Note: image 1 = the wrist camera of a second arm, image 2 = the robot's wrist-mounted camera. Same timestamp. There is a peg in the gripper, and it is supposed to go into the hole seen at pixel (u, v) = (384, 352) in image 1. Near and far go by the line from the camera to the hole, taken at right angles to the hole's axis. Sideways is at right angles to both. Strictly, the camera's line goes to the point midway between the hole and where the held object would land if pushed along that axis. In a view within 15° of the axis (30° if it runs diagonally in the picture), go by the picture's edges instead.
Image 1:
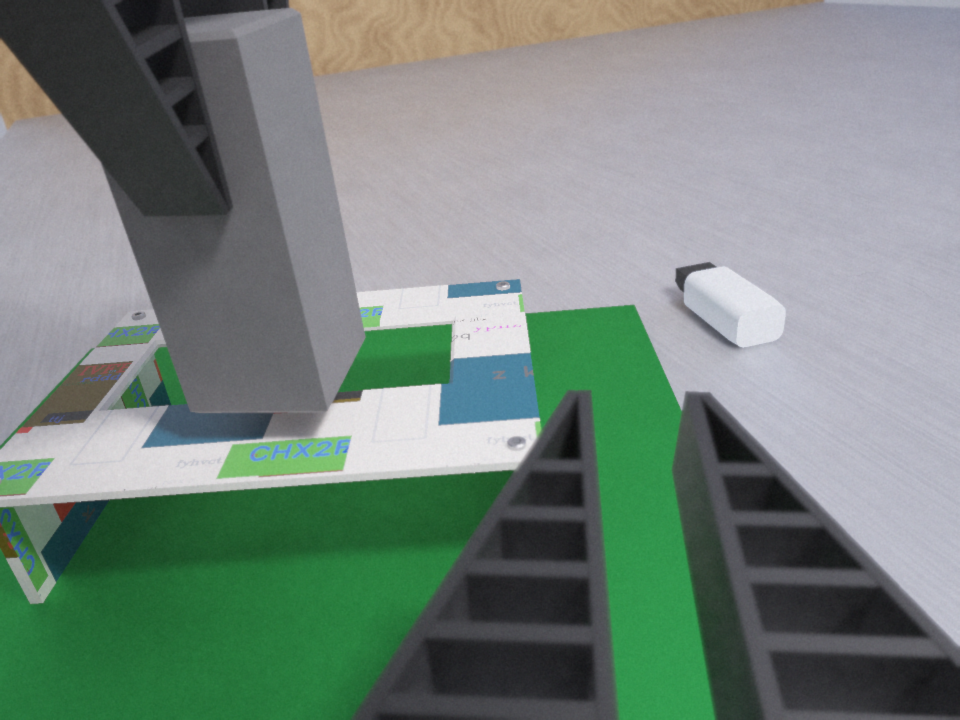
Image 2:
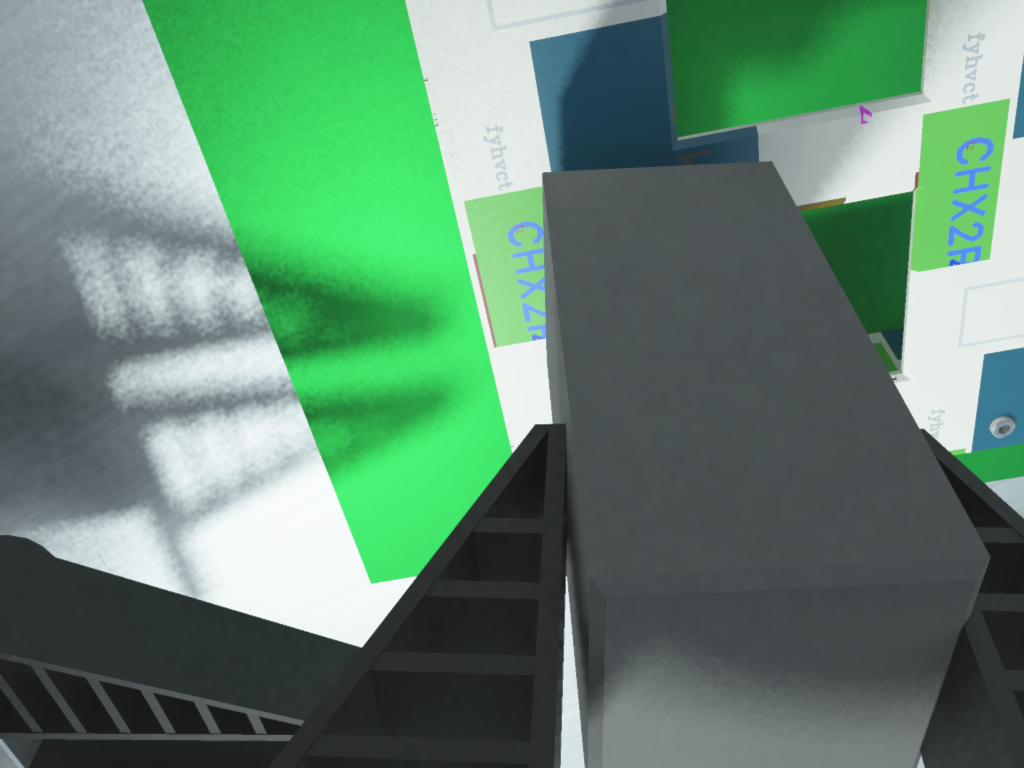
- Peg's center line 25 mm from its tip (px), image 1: (257, 278)

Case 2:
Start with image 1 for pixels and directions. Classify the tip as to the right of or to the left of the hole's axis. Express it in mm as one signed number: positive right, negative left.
-25

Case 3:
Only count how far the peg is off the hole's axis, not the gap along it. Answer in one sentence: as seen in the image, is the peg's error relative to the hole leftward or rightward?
Its error is leftward.
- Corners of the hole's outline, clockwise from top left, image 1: (330, 327), (452, 317), (449, 381), (305, 392)

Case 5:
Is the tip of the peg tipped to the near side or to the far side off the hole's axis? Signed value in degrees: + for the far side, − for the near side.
1
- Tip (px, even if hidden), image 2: (650, 262)
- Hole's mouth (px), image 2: (802, 310)
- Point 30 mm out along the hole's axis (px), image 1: (366, 246)
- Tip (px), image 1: (284, 376)
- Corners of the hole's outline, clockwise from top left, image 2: (686, 235), (918, 193), (905, 376), (700, 411)
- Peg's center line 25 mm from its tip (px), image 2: (678, 362)

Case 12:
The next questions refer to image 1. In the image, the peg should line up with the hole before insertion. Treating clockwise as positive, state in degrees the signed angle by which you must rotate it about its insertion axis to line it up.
-8°

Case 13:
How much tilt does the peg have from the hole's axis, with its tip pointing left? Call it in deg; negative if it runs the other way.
-1
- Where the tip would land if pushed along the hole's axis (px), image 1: (292, 408)
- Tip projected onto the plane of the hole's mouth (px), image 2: (641, 233)

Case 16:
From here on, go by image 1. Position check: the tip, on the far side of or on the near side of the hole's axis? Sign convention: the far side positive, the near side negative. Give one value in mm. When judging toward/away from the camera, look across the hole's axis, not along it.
-19

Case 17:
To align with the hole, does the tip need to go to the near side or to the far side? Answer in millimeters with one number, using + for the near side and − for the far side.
-19

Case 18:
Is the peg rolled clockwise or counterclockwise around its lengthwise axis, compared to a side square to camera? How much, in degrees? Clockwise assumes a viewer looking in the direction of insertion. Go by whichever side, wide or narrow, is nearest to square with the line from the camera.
Clockwise, 27°
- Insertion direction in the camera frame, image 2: [-0.06, -0.60, 0.80]
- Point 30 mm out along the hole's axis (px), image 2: (863, 427)

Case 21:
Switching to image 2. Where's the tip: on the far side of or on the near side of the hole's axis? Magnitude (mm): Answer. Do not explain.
Near side, 26 mm

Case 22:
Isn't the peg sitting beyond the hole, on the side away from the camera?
No
